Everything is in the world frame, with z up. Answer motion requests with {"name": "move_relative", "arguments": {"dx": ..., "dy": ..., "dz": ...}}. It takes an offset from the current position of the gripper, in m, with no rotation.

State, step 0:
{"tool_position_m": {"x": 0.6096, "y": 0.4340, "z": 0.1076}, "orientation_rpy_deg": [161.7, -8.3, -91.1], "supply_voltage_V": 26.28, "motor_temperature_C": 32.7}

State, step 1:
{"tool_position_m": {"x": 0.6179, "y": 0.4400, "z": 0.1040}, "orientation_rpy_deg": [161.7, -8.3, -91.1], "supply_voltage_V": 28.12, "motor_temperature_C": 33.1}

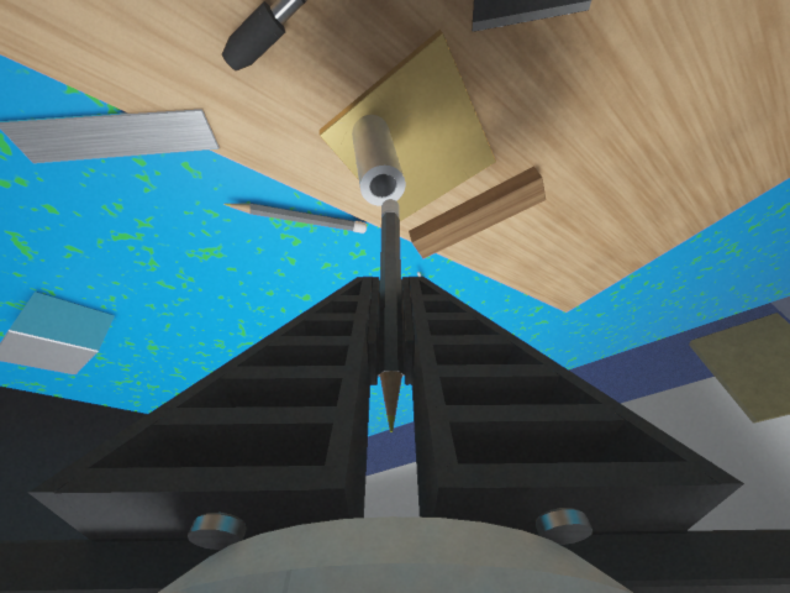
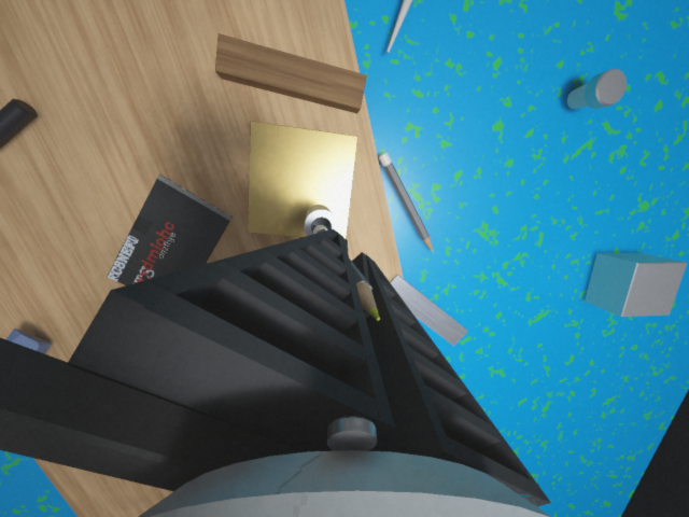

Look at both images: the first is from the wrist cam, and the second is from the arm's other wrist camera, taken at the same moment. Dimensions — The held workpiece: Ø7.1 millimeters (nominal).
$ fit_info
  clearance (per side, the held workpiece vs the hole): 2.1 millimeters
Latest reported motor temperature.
33.1 C
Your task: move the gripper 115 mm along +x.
{"name": "move_relative", "arguments": {"dx": 0.1150, "dy": 0.0000, "dz": 0.0000}}
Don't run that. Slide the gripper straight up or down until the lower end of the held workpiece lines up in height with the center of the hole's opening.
{"name": "move_relative", "arguments": {"dx": 0.0000, "dy": 0.0000, "dz": -0.0144}}
